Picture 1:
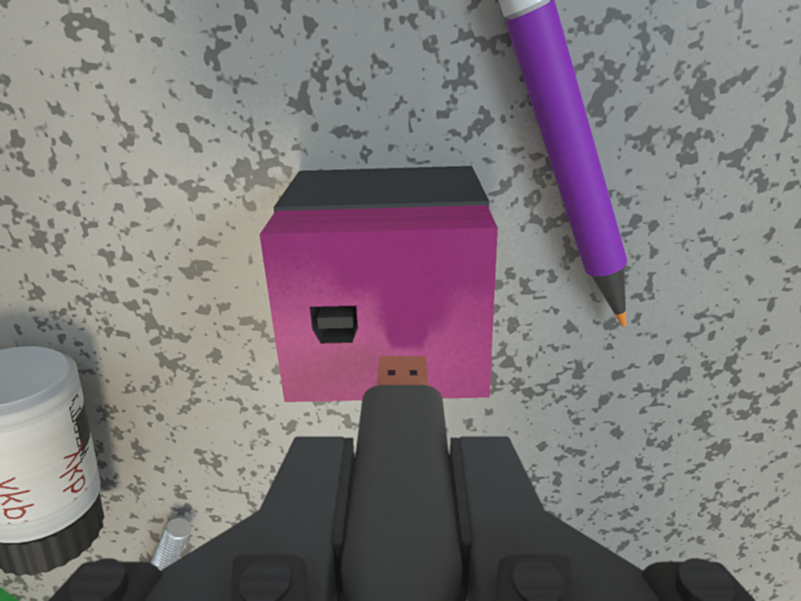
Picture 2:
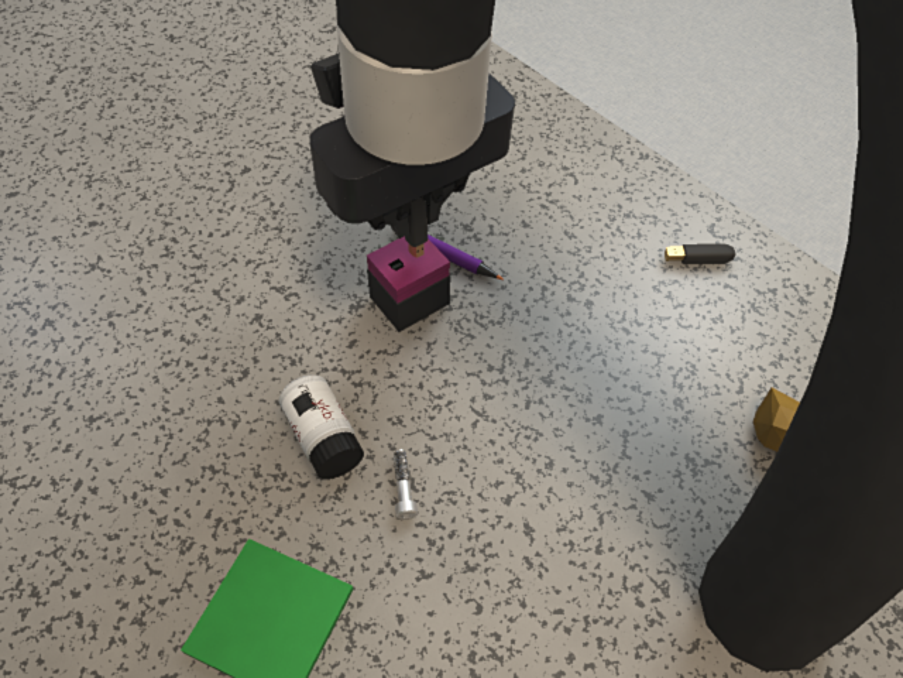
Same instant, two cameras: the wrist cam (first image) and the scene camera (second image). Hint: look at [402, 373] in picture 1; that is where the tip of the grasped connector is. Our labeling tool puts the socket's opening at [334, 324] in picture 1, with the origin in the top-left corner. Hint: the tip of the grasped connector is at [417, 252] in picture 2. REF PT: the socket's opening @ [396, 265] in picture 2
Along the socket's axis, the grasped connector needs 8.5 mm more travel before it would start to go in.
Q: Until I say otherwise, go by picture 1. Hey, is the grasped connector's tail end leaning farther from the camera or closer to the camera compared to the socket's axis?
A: closer
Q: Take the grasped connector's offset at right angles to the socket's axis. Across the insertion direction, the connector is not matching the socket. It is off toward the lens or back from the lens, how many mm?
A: Back from the lens, 3.4 mm.
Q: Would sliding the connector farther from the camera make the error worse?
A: Yes
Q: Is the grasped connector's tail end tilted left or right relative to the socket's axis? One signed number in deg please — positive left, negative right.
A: 0
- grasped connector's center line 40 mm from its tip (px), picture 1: [401, 569]
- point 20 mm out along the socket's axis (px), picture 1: [320, 389]
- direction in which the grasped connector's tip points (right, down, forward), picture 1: [0.00, -0.40, 0.92]
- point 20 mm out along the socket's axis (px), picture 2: [395, 243]
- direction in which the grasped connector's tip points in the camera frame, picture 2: [0.00, 0.60, 0.80]
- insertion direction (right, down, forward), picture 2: [-0.02, 0.57, 0.82]
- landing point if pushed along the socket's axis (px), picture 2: [417, 261]
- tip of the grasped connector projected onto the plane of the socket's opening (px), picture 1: [402, 348]
